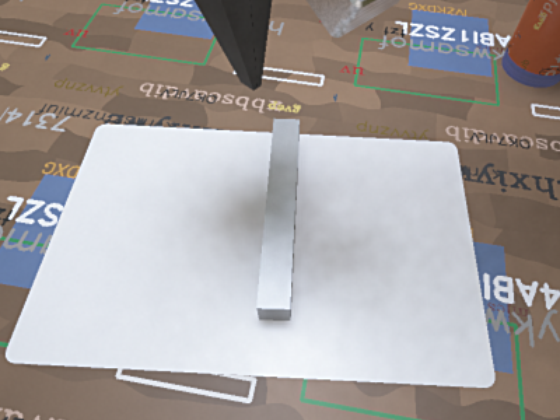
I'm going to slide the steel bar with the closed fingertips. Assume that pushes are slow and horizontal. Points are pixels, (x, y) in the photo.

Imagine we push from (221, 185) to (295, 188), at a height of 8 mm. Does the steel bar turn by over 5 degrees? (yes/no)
yes
